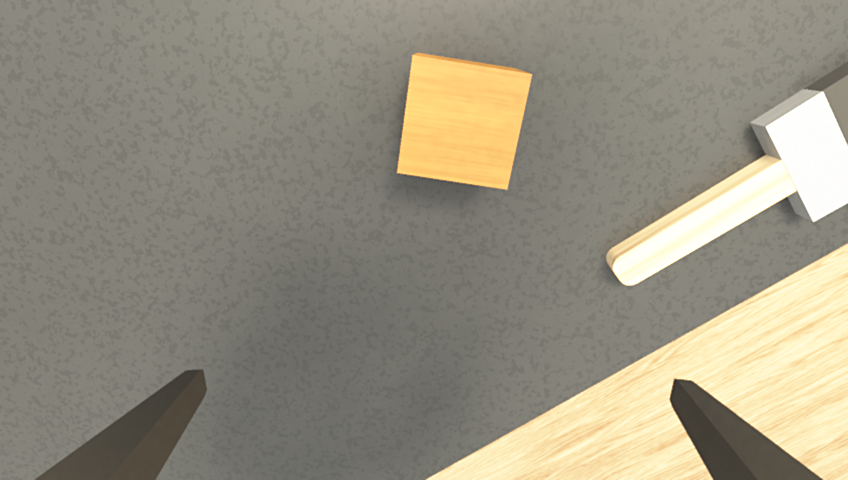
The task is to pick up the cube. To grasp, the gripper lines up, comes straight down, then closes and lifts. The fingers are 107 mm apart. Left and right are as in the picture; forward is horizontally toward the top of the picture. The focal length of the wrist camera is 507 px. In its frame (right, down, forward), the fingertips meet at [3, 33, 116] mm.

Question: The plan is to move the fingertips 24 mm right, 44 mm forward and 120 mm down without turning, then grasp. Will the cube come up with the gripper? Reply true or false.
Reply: true
